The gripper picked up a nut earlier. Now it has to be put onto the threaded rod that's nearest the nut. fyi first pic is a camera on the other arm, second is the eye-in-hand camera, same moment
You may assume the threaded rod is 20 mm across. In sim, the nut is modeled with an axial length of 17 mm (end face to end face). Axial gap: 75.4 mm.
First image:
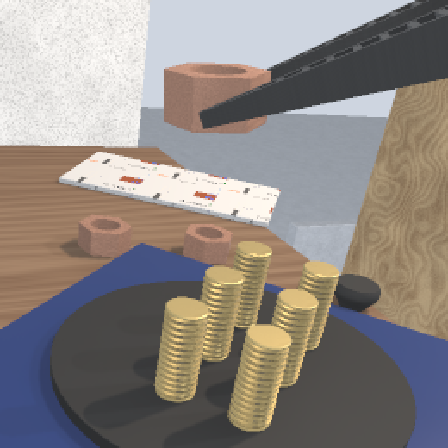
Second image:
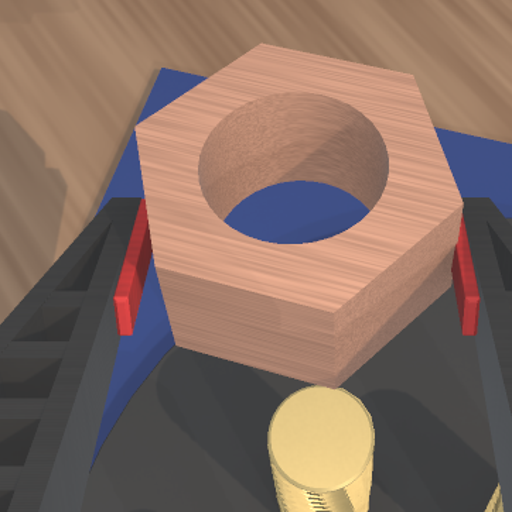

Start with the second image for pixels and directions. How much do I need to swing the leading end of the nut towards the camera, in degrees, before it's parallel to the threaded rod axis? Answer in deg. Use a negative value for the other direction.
-6.4
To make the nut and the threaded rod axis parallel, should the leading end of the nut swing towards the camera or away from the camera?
away
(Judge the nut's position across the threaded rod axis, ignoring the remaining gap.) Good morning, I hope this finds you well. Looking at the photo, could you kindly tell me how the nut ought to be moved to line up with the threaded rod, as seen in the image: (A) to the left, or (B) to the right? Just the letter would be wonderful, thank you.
B
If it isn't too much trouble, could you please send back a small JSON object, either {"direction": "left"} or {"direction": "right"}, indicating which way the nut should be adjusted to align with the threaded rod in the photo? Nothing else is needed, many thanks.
{"direction": "right"}
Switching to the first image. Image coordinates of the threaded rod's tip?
[187, 307]
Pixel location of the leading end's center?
[215, 122]
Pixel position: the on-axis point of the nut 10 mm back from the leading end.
[216, 92]
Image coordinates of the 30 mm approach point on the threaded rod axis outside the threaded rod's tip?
[197, 241]
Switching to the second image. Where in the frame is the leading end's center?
[299, 249]
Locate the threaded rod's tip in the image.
[321, 436]
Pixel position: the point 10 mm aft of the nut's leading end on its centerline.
[296, 201]
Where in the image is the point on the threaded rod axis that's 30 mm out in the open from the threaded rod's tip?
[318, 379]
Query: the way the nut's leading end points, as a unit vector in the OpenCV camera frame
[0.01, 0.65, 0.76]
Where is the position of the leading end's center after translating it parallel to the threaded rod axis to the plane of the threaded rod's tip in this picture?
[311, 435]
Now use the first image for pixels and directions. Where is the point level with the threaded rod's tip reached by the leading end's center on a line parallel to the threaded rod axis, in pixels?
[186, 309]
